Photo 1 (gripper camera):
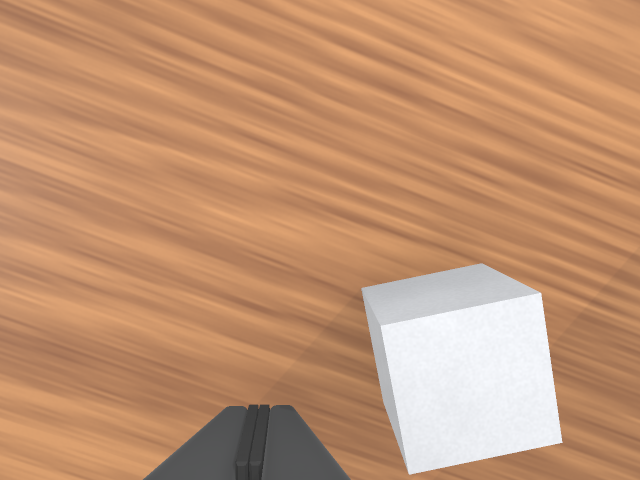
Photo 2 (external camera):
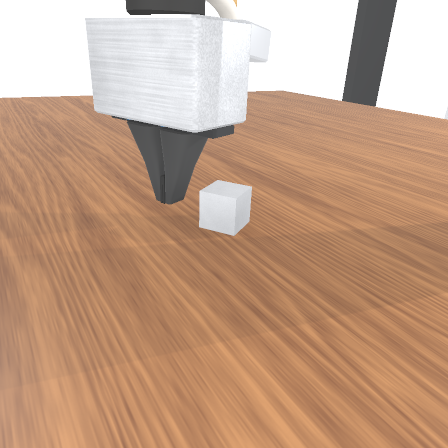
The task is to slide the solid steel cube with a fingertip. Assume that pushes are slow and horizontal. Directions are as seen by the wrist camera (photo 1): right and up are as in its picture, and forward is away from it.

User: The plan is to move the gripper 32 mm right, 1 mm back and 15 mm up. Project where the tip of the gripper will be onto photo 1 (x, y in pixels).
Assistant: (407, 374)

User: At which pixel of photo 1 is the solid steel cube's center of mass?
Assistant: (449, 356)

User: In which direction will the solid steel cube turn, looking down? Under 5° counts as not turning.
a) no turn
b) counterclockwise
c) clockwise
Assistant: a

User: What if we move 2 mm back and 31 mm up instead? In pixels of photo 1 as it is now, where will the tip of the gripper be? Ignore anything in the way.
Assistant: (258, 302)

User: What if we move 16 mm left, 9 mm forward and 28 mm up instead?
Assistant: (199, 310)
